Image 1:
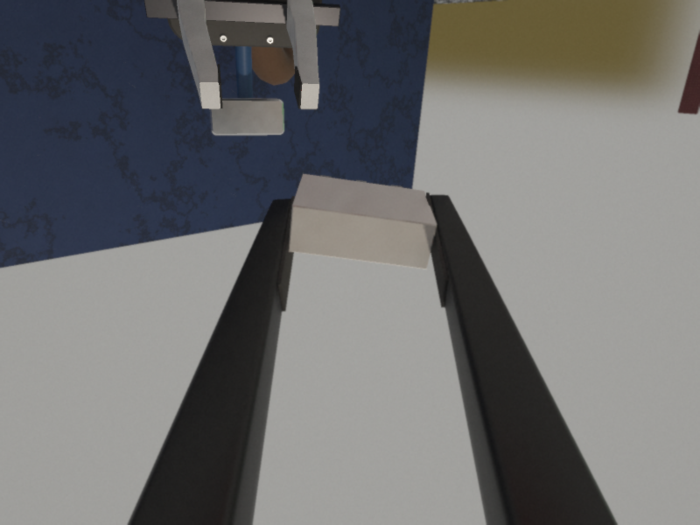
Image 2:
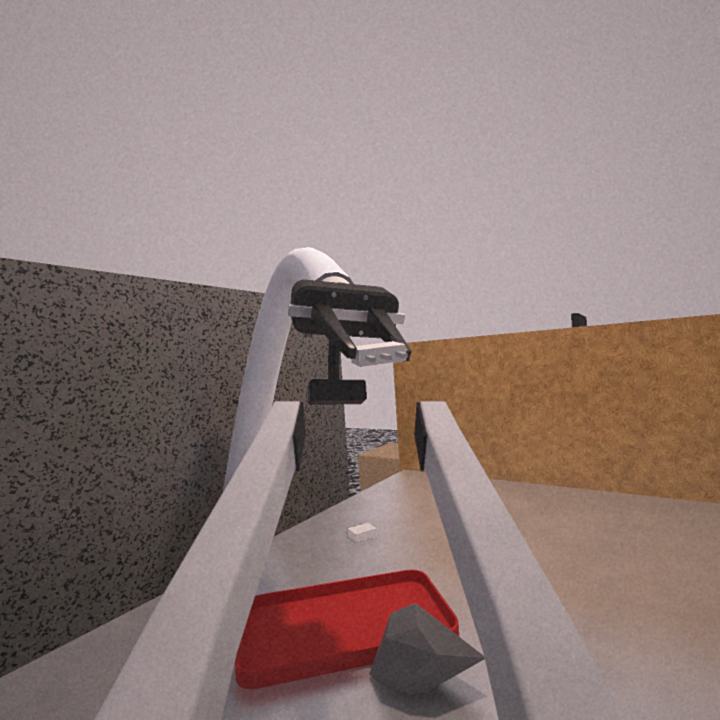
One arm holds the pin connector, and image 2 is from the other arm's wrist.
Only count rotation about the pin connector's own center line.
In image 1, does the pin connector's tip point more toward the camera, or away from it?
away
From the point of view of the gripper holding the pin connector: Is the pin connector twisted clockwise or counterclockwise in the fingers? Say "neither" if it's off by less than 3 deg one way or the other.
clockwise
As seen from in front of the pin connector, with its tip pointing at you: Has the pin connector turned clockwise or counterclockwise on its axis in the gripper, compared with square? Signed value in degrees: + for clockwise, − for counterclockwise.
-9.8
